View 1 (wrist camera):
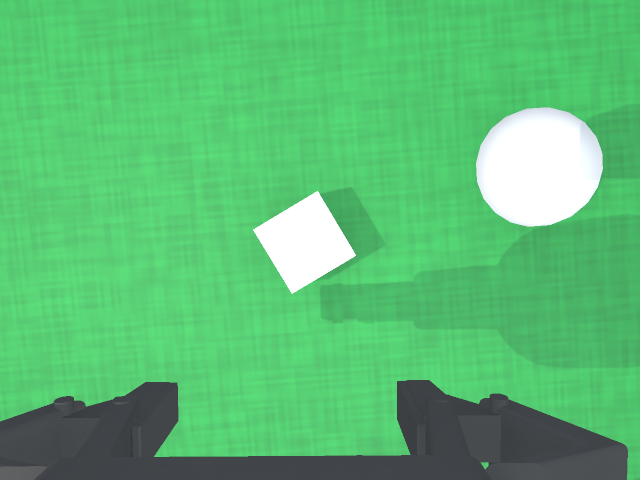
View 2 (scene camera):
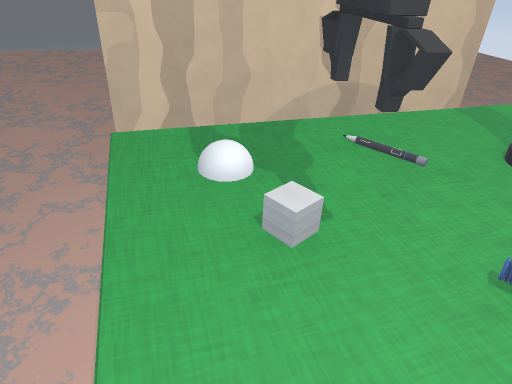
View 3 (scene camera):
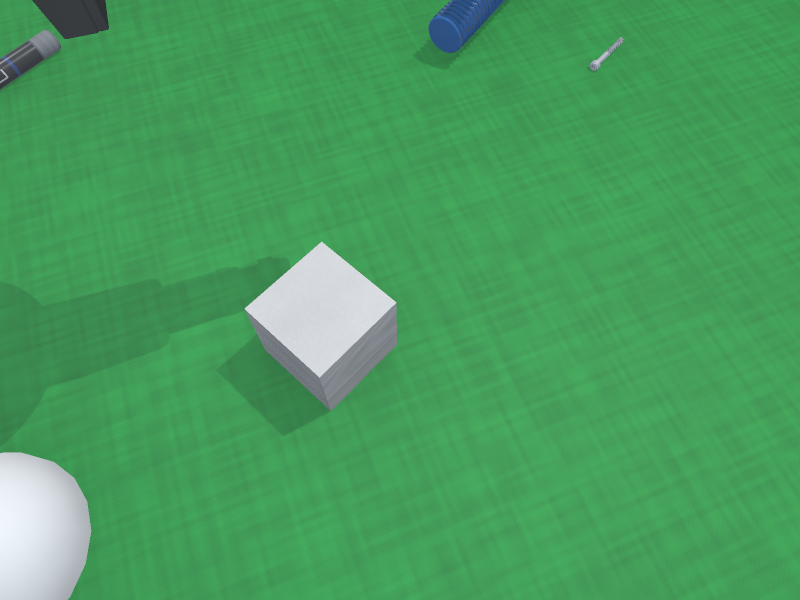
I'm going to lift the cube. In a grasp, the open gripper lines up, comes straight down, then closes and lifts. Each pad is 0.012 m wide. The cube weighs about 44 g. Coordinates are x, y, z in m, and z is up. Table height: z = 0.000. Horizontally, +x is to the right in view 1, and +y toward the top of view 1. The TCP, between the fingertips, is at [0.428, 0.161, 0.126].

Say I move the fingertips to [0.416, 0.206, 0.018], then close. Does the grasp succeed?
No
